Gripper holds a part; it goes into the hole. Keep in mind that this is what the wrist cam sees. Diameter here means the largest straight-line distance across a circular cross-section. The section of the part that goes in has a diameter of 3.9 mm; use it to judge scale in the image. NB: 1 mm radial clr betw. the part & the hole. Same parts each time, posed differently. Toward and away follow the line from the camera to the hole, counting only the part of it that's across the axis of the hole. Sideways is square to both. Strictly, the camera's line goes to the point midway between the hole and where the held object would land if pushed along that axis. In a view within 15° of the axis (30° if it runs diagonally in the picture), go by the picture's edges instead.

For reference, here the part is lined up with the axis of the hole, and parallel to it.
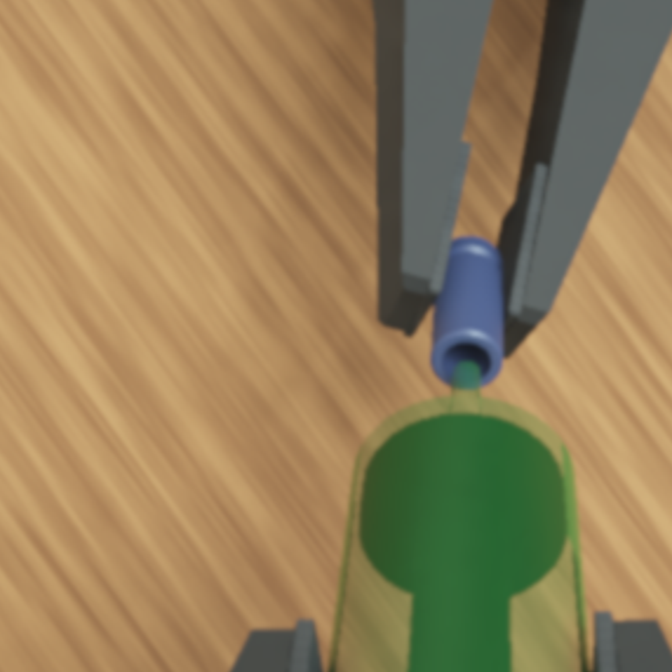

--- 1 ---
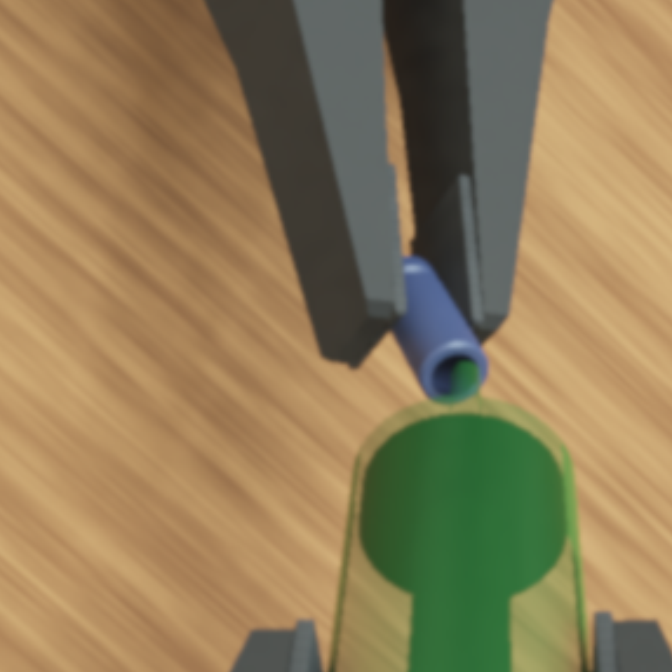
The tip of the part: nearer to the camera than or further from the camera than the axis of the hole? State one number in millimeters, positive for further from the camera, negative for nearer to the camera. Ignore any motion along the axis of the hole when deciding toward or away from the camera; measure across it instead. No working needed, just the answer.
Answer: 0.0
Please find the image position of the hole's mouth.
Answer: [455, 375]
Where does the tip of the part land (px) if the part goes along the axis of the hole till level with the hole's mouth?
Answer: [464, 369]

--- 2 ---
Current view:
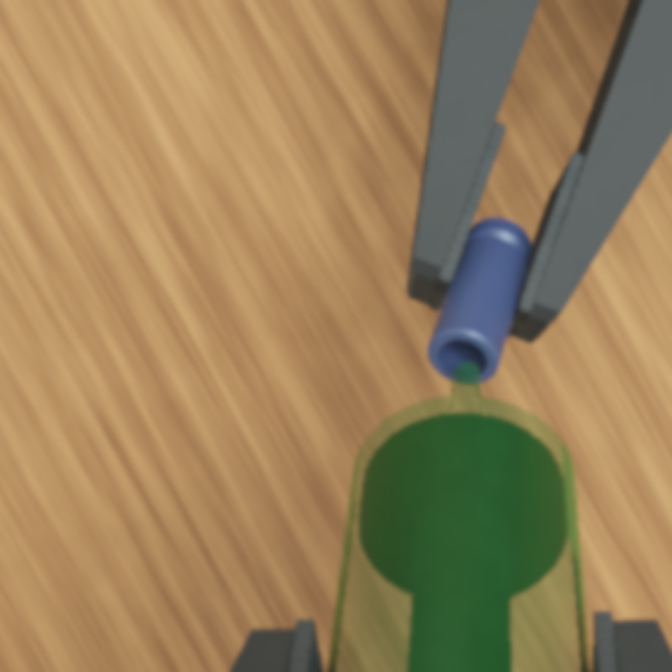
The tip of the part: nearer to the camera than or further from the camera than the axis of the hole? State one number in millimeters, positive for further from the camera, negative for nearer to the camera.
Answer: 0.7
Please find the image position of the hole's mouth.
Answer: [462, 359]
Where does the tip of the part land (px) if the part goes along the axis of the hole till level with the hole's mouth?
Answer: [468, 366]

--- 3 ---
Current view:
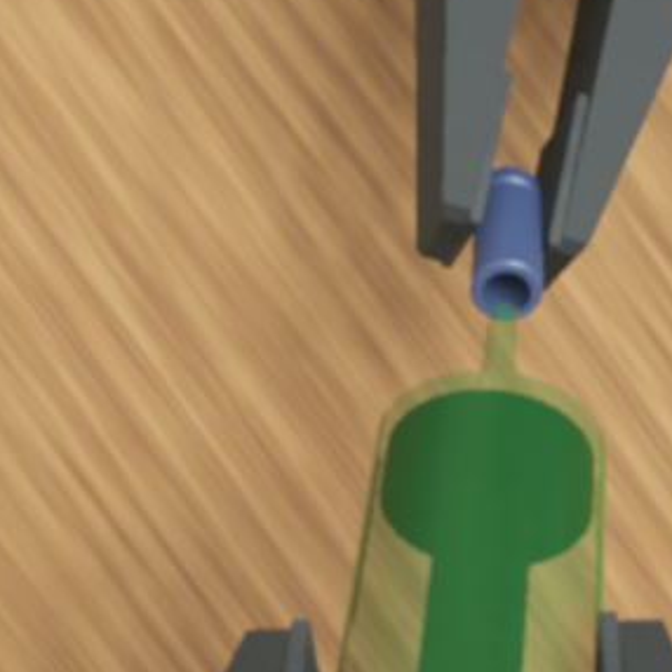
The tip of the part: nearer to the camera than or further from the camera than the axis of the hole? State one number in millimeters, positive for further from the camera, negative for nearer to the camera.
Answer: -3.4
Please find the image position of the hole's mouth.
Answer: [506, 293]
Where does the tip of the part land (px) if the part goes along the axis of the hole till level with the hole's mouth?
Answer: [504, 268]

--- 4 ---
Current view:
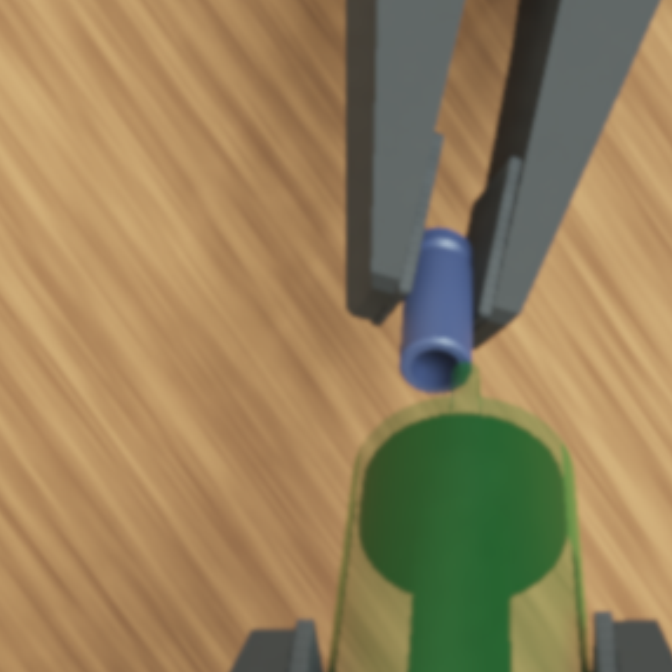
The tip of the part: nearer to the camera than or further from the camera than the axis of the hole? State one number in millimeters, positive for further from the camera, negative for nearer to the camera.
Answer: 0.2
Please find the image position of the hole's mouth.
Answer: [435, 368]
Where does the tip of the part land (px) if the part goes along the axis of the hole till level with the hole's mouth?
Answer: [466, 370]

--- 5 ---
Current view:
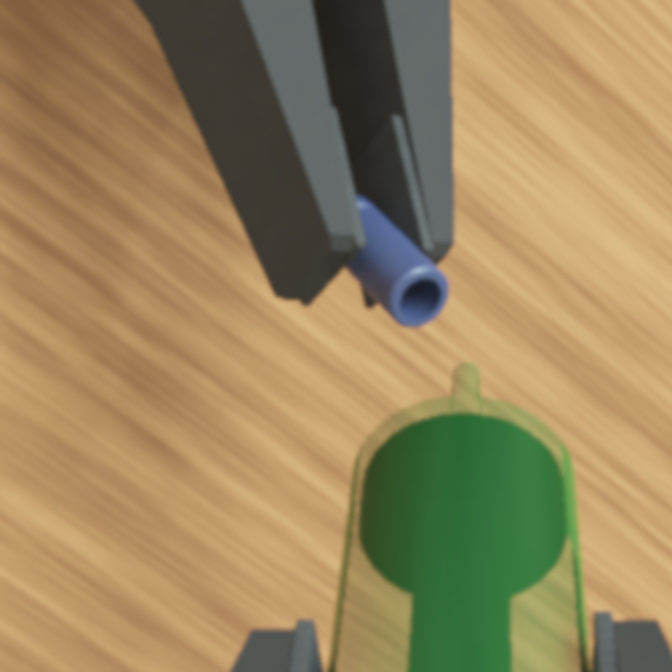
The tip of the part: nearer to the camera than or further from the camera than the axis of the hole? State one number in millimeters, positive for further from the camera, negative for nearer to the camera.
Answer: -1.6
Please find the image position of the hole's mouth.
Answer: [420, 299]
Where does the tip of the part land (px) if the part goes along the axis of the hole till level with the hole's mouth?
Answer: [401, 304]

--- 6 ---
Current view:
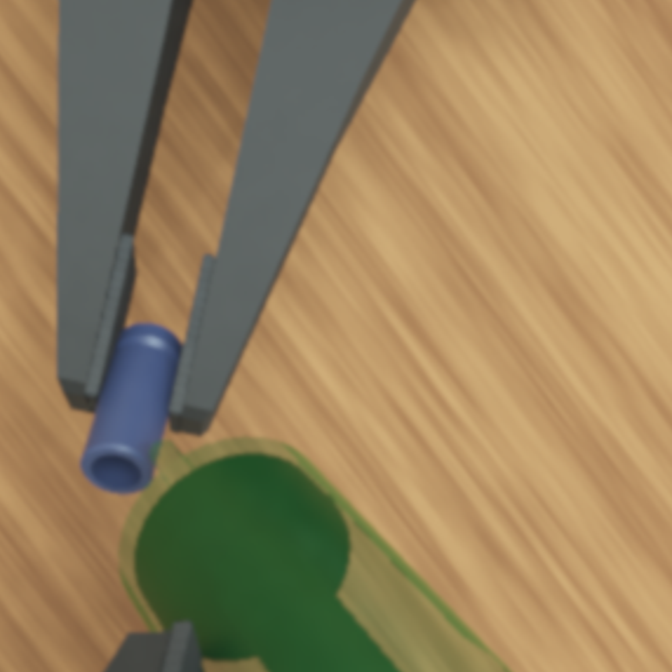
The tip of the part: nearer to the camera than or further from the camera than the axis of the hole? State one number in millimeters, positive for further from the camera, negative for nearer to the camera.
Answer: -6.6
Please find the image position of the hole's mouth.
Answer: [116, 472]
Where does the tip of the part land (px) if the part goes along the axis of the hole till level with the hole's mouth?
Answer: [163, 445]

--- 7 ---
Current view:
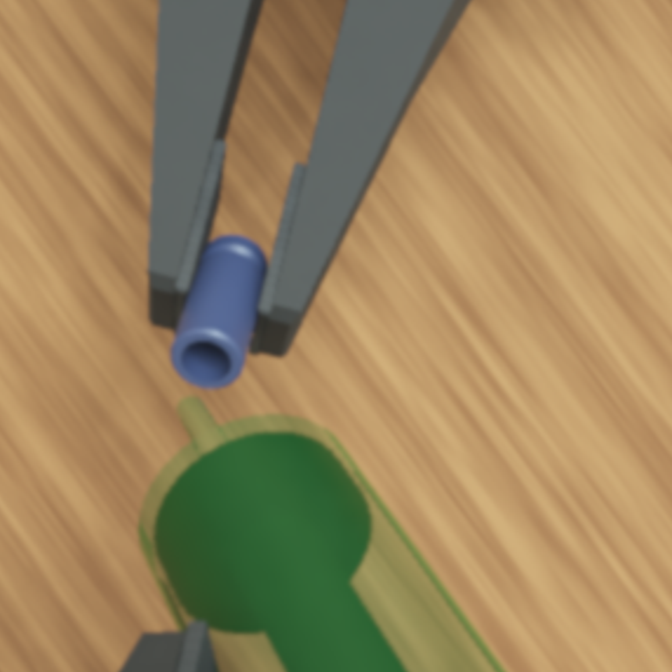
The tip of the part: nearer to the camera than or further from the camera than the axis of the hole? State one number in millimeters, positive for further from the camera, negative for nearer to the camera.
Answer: 1.6
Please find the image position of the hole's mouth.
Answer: [206, 361]
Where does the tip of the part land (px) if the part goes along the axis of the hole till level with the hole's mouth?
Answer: [200, 371]
